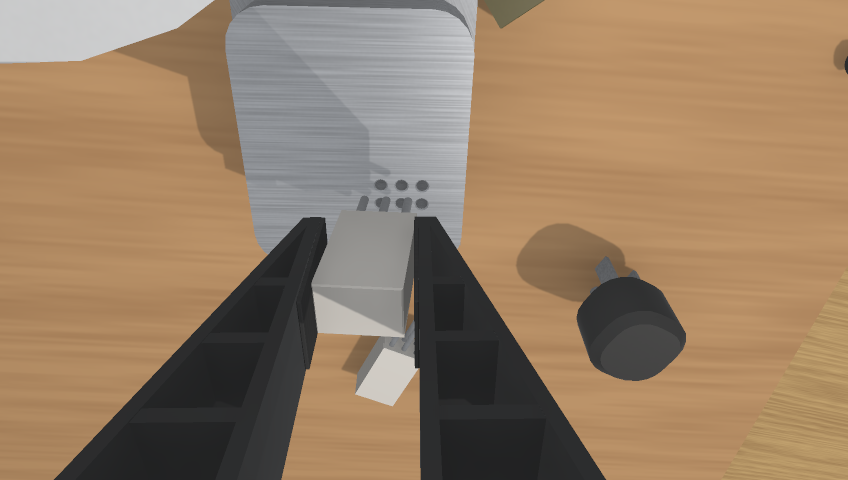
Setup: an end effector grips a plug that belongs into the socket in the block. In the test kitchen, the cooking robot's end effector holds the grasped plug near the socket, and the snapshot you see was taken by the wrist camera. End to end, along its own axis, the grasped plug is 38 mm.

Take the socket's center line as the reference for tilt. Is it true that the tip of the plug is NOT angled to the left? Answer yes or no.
yes

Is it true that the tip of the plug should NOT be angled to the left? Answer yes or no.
no

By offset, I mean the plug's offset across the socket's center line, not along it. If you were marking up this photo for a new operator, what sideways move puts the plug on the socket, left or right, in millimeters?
Right, 3.3 mm

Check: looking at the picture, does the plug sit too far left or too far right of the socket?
Too far left

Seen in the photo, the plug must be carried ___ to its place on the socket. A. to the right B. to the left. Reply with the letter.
A
